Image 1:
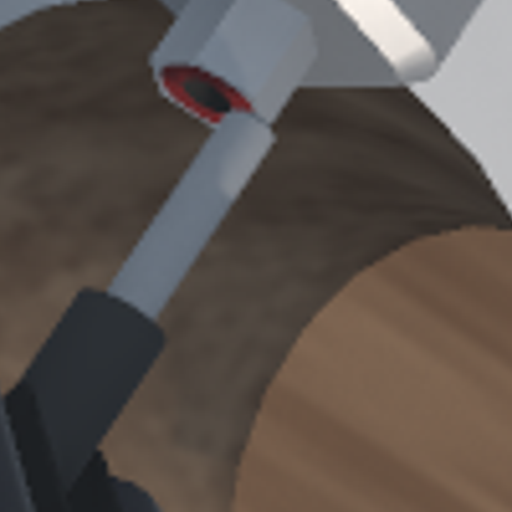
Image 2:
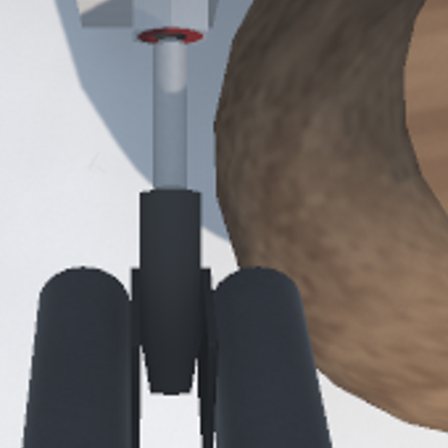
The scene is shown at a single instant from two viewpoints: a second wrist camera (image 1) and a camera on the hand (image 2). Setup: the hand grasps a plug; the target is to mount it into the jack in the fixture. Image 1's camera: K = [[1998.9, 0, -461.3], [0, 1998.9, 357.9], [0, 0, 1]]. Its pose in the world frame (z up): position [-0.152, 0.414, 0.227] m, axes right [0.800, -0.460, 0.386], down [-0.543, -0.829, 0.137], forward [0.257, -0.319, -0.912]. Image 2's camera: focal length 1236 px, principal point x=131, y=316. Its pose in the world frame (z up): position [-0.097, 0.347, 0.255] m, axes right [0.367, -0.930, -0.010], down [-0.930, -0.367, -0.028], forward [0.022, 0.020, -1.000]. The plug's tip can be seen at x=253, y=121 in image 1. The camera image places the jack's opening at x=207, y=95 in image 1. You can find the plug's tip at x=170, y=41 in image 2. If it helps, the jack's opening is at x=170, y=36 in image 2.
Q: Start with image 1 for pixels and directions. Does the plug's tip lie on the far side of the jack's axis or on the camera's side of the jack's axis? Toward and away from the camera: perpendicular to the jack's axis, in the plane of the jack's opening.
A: Camera's side
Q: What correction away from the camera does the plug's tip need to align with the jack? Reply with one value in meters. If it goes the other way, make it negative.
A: 0.0057
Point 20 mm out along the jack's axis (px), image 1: x=66, y=303
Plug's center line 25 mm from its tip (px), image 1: x=70, y=395
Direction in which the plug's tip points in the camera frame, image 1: [0.57, -0.81, 0.12]
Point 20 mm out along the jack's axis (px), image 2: x=170, y=197
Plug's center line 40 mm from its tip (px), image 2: x=170, y=380
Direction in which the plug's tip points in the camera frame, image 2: [0.00, -1.00, 0.03]
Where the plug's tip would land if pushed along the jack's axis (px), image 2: x=170, y=21
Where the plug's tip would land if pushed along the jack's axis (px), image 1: x=270, y=96
